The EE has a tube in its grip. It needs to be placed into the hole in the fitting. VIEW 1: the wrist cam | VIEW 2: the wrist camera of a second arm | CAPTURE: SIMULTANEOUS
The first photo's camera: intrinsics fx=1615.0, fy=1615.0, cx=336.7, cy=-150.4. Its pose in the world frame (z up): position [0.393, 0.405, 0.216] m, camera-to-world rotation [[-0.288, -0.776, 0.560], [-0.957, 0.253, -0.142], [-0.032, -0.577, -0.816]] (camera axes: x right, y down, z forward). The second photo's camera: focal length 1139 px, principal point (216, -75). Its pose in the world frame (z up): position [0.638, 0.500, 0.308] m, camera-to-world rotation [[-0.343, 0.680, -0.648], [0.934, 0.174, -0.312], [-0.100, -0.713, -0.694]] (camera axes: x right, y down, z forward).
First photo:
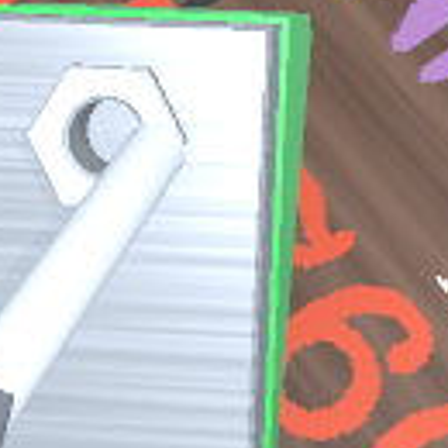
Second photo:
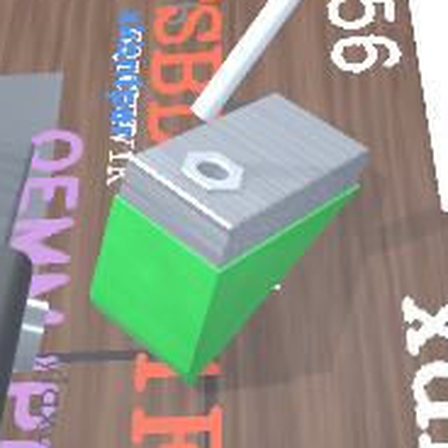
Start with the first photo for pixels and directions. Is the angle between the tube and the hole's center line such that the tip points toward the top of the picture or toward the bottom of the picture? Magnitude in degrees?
Up, 23°

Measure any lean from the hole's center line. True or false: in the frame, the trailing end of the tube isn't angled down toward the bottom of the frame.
False

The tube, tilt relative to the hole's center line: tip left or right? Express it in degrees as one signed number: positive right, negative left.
10

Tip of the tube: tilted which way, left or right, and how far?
10° to the right
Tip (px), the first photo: (156, 150)
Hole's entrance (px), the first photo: (104, 138)
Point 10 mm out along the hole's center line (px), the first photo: (85, 146)
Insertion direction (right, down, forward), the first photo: [0.06, 0.09, 0.99]
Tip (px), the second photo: (201, 114)
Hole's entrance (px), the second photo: (213, 168)
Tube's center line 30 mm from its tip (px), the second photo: (265, 27)
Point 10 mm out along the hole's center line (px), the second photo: (222, 138)
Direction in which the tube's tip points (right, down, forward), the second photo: [-0.58, 0.81, 0.09]
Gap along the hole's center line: 12.8 mm
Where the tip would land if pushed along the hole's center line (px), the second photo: (190, 153)
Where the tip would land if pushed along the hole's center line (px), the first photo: (174, 139)
